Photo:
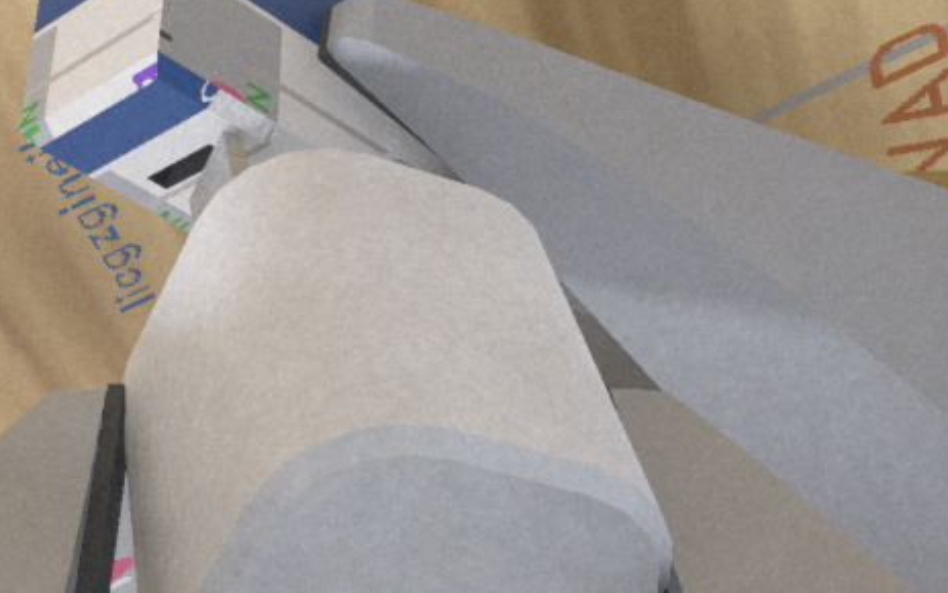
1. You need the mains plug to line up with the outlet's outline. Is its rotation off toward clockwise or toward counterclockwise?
It's off toward counterclockwise.

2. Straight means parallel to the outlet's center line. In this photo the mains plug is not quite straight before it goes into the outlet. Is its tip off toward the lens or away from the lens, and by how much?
Away from the lens, 23°

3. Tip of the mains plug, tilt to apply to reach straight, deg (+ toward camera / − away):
23°

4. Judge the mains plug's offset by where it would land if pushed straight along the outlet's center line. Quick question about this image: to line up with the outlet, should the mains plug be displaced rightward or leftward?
It should be displaced leftward.

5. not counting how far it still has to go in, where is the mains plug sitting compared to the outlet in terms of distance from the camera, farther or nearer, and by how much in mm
nearer, 4.3 mm

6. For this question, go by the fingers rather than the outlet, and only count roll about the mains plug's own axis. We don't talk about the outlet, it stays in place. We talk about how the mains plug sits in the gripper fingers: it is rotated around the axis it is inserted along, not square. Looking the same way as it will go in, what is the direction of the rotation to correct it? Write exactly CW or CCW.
CCW

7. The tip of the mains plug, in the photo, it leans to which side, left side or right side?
left
